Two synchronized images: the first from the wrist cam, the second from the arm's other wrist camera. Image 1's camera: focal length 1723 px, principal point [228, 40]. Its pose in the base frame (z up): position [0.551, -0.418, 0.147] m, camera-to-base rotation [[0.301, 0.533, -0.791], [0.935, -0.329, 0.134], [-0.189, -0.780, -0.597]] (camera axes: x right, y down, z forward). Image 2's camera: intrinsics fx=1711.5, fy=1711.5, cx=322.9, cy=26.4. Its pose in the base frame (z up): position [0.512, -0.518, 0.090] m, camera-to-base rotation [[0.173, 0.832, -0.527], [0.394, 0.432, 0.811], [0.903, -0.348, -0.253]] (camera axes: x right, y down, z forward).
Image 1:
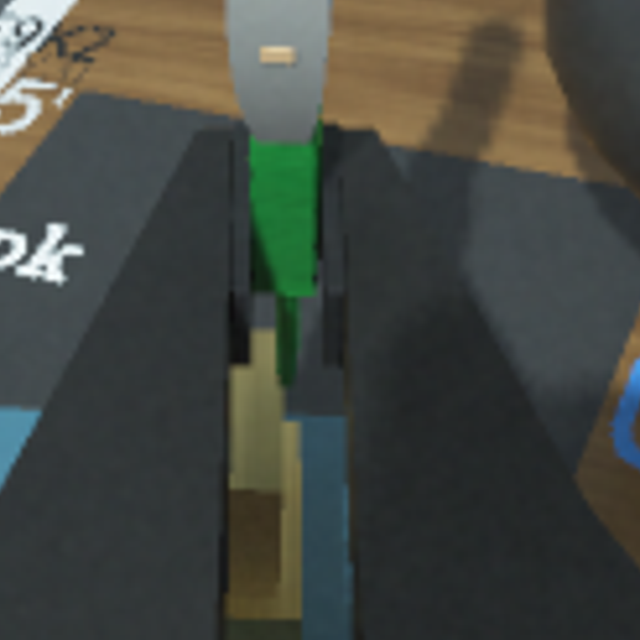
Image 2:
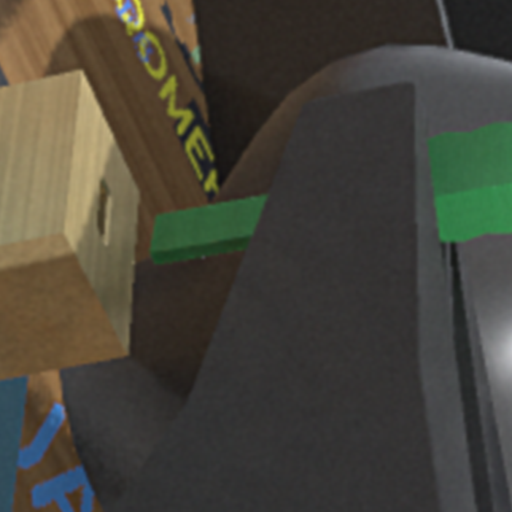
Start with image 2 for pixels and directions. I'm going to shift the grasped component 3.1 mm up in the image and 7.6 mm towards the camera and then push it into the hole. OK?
Not yet. Tilt the grasped component's tail end 3 deg away from the camera, pivoting on its leading end. Turn it 5 deg counterclockwise, as seen from its tail end. Then make that move, and guide it straight in.

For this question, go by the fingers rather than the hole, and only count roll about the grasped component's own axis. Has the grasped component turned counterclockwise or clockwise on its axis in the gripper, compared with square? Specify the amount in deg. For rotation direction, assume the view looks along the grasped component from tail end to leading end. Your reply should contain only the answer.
Clockwise, 5 deg
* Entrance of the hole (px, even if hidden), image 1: [199, 405]
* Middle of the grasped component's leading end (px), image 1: [287, 366]
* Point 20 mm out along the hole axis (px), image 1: [197, 235]
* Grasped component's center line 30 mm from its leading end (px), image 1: [286, 111]
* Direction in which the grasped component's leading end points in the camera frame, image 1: [0.03, 0.75, 0.66]
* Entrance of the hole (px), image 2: [104, 210]
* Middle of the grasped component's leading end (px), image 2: [155, 239]
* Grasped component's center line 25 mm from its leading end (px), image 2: [456, 185]
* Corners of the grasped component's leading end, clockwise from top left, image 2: [156, 213], [161, 226], [155, 266], [148, 253]
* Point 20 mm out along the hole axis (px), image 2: [356, 158]
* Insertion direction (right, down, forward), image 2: [-0.97, 0.21, 0.13]
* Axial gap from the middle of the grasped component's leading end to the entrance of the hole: 1.6 mm
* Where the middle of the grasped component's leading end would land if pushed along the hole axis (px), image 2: [137, 243]
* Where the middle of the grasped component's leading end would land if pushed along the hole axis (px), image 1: [287, 378]
